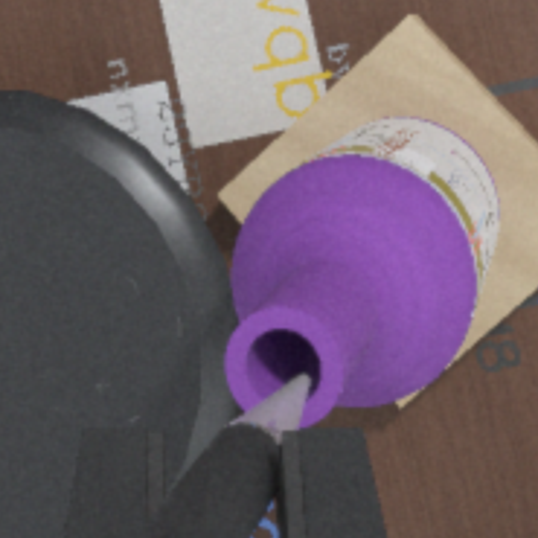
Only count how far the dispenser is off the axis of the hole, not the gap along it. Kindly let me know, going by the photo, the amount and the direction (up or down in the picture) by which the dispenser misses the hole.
Down, 1.0 mm

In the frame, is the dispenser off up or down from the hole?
down

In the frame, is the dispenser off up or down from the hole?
down

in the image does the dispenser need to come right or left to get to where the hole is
left

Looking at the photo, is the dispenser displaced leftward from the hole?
No

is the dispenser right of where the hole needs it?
yes
